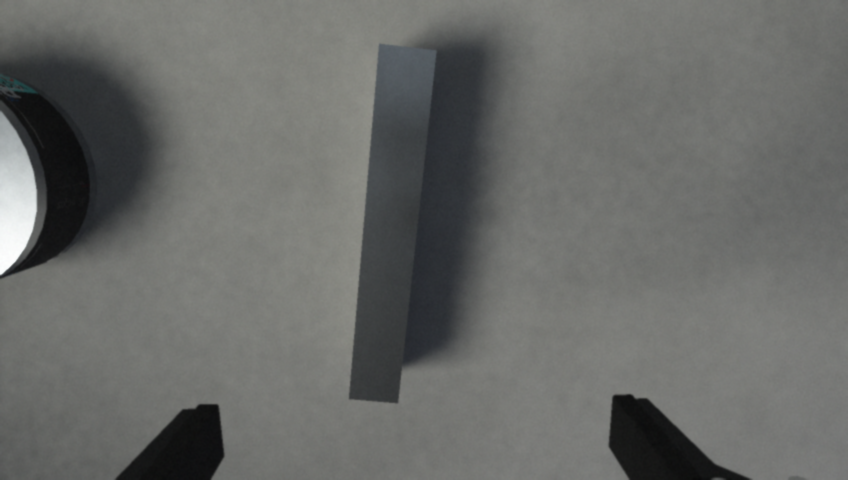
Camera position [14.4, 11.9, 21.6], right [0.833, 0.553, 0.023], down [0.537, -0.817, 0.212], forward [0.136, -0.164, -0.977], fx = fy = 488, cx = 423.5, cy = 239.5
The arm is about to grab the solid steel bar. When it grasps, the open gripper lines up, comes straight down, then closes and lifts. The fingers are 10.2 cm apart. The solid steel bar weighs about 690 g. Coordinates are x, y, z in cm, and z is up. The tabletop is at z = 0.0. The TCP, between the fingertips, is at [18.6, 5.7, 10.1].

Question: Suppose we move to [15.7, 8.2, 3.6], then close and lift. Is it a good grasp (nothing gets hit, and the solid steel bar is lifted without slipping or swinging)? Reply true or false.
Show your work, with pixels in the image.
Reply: Open fingertips: [251, 239] and [522, 235]
Their height above the table: 3.6 cm
Way in: clear.
Between the pads: nothing. They close 0.6 cm short of it.
Answer: false

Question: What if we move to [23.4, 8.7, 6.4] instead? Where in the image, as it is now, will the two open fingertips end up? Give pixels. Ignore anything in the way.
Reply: [433, 368] and [732, 362]

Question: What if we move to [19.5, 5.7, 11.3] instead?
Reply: [234, 479] and [658, 468]

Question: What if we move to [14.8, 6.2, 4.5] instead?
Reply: [195, 277] and [478, 272]

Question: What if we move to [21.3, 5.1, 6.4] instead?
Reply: [326, 418] and [619, 411]

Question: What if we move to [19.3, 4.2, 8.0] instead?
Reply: [246, 436] and [573, 428]

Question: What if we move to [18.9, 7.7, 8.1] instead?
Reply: [290, 341] and [633, 334]

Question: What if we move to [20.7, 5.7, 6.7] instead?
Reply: [316, 401] and [619, 394]
